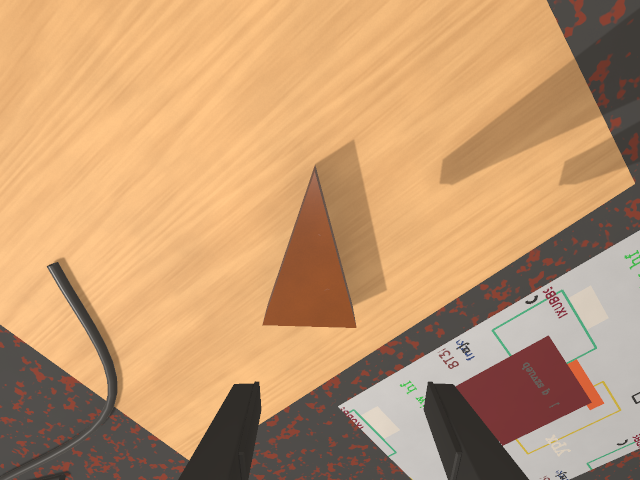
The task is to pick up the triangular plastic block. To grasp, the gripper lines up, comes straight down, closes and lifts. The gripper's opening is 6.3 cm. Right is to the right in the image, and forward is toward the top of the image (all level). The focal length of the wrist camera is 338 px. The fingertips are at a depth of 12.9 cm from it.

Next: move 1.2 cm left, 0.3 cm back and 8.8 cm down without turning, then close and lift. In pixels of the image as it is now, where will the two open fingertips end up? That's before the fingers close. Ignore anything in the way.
(263, 288) and (363, 288)

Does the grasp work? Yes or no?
No

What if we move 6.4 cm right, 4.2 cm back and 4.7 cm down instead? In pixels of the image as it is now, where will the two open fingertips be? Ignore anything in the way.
(394, 386) and (506, 386)

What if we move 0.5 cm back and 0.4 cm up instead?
(259, 415) and (426, 415)

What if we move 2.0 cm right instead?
(313, 395) and (477, 395)

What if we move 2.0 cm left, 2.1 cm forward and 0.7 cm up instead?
(195, 363) and (380, 363)
